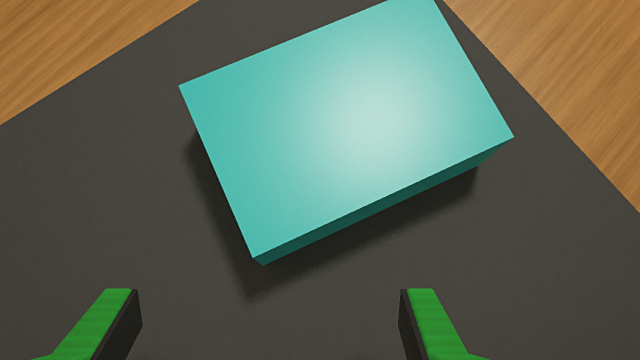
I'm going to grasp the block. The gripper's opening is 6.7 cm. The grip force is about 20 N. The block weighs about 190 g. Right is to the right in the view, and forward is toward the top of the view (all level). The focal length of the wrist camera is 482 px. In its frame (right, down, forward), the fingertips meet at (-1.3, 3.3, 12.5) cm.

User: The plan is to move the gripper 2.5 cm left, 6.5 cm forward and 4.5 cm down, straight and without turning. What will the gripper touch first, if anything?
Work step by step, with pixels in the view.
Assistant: Path of the gripper's tip: (270, 307) to (218, 130)
Height above the table: 5.7 cm to 1.2 cm
After 4.0 cm, a finger hits the block at (346, 213).
Answer: The block
